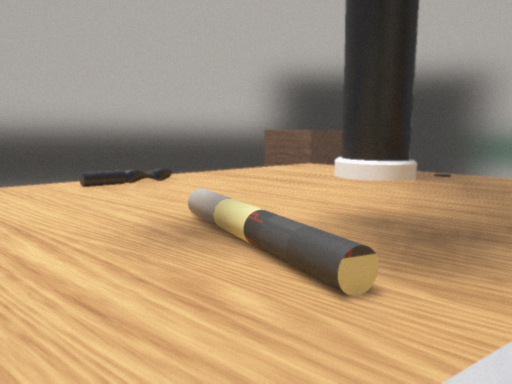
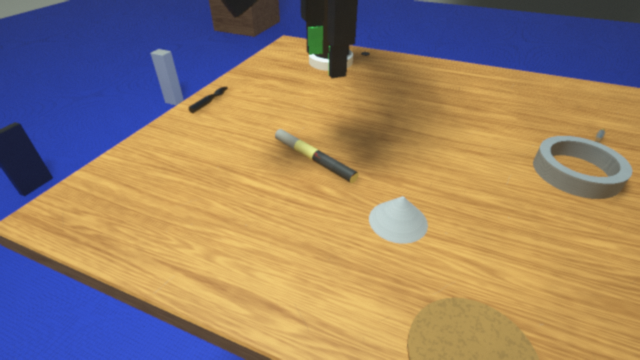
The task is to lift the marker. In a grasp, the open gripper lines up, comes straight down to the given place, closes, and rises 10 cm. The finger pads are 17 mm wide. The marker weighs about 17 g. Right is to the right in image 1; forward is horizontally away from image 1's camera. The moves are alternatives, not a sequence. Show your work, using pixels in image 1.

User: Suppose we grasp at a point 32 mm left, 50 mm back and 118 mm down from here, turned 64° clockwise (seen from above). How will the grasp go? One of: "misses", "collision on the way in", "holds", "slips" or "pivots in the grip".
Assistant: Open fingertips: [127, 263] and [291, 242]
Their height above the table: 7 mm
Way in: a finger hits the marker at [281, 216].
Answer: collision on the way in

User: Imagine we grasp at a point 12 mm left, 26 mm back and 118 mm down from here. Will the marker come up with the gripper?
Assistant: Open fingertips: [265, 219] and [275, 256]
Their height above the table: 8 mm
Way in: a finger hits the marker at [248, 206].
Answer: No

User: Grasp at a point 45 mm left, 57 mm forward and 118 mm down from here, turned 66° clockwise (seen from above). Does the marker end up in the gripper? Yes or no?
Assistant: Open fingertips: [158, 205] and [258, 199]
Their height above the table: 7 mm
Way in: clear.
The fingers overlap it by 9 mm from their tips.
Width at the pads: 15 mm
Once gripped, the pads press on it head-on.
Weight: about 17 g
Center of mass: [254, 225], 67 mm horizontally from the middle of where it's gripped
The pads can hold that.
Answer: Yes

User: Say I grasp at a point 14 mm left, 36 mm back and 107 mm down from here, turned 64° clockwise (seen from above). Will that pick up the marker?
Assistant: Open fingertips: [188, 221] and [331, 209]
Their height above the table: 18 mm
Way in: clear.
Between the pads: nothing. They close 2 mm short of it.
Answer: No.

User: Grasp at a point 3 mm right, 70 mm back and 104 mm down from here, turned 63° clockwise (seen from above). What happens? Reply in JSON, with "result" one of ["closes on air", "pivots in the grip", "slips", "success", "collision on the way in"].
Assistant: Open fingertips: [232, 237] and [398, 218]
Their height above the table: 21 mm
Way in: clear.
Between the pads: nothing. They close 5 mm short of it.
Answer: {"result": "closes on air"}
